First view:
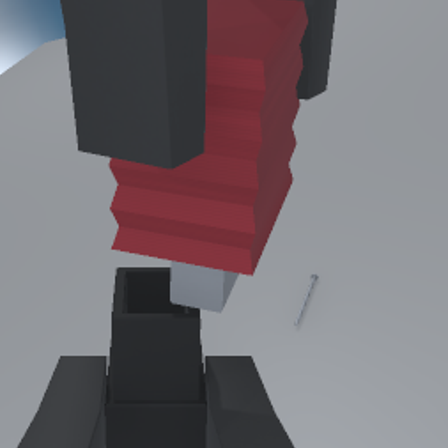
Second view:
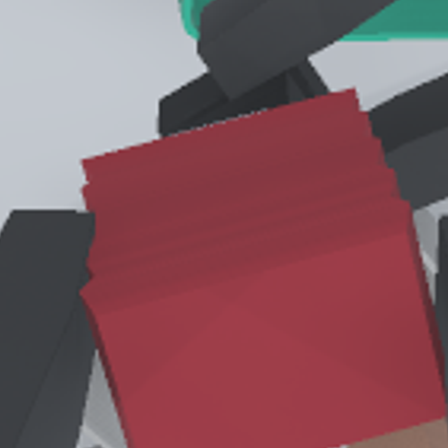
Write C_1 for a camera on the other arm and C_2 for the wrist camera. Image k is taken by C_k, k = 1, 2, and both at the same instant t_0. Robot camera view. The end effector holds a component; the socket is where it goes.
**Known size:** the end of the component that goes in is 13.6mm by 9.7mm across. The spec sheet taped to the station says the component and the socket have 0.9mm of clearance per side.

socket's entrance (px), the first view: (155, 291)
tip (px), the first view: (206, 288)
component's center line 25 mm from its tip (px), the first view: (210, 168)
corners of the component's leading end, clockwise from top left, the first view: (192, 265), (238, 274), (221, 313), (172, 303)
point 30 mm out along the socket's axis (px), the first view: (155, 139)
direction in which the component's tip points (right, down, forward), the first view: [0.00, 0.87, 0.49]
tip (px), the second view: (228, 152)
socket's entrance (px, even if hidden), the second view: (259, 203)
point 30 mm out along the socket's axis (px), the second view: (266, 335)
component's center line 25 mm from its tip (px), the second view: (249, 243)
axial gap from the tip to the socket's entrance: 1 mm
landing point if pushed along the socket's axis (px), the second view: (228, 148)
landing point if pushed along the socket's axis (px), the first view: (206, 293)
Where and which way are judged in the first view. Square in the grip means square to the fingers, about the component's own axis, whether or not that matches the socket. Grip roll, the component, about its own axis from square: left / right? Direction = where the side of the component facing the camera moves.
right
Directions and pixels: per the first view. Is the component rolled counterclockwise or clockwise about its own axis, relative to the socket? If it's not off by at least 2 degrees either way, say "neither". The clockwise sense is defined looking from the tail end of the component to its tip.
clockwise
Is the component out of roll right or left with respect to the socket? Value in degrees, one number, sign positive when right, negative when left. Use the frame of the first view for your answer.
-19.1
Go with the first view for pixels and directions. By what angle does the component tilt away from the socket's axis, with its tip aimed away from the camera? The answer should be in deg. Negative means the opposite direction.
+6.0
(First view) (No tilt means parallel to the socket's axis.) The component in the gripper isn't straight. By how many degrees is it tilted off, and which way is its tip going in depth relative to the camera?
6.0°, tip away from the camera
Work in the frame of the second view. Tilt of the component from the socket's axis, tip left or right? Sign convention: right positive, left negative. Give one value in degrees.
-5.2
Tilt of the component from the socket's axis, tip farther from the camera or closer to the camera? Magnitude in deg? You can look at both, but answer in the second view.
3.1 degrees farther
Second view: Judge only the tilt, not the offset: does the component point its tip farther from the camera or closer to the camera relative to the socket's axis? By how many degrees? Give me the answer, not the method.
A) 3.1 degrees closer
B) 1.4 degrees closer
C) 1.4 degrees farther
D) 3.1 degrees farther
D
